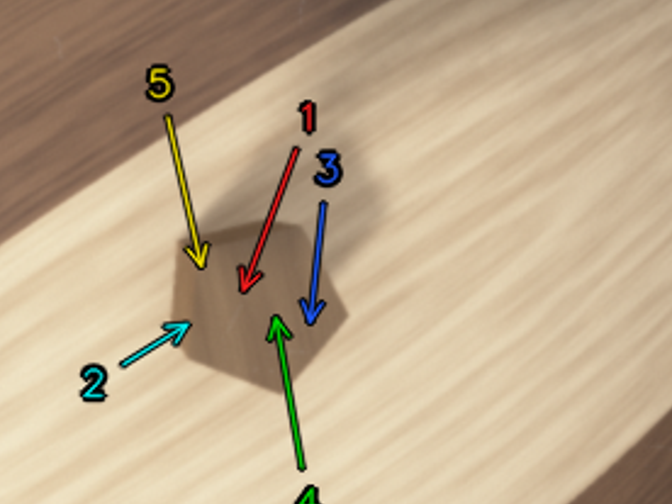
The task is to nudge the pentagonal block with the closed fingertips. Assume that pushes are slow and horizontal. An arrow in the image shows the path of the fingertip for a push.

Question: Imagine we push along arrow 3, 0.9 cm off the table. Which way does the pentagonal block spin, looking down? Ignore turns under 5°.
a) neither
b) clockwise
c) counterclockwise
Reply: b
